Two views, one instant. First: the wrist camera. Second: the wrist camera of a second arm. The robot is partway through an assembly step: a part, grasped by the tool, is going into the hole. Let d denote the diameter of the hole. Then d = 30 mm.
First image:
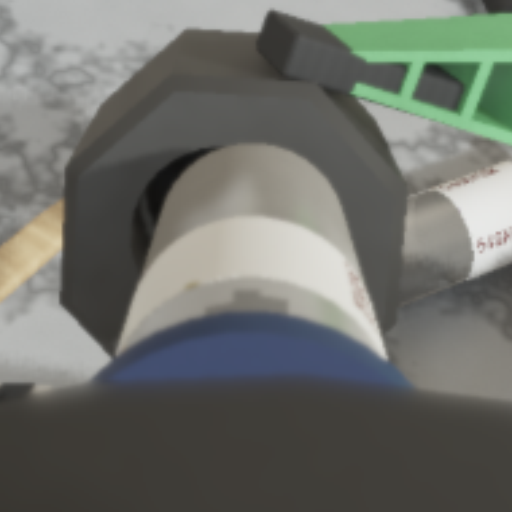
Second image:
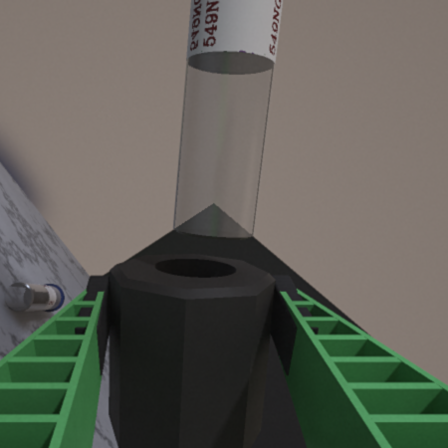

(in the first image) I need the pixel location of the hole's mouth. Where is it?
[223, 237]

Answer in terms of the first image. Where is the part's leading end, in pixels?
[252, 234]

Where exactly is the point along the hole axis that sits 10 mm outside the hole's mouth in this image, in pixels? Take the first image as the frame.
[222, 253]

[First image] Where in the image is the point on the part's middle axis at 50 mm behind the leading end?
[251, 324]

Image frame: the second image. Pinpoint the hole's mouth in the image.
[195, 267]

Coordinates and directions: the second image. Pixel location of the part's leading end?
[212, 233]

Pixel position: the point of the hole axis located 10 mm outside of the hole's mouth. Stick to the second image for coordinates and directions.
[196, 240]

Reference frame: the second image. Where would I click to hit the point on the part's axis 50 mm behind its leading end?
[228, 82]

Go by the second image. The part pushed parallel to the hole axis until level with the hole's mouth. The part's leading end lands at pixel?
[210, 269]

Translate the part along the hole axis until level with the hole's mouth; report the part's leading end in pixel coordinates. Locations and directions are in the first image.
[251, 213]

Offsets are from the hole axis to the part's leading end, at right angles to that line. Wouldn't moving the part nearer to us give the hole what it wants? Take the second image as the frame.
No

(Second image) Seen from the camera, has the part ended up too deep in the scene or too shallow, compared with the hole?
Too shallow

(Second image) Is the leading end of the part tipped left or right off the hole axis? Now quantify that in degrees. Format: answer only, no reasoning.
left, 2°

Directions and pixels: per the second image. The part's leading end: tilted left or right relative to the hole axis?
left

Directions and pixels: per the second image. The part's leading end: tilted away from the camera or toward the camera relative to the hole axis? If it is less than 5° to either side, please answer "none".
none

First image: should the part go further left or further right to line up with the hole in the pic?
further left

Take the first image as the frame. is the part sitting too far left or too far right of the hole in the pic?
too far right
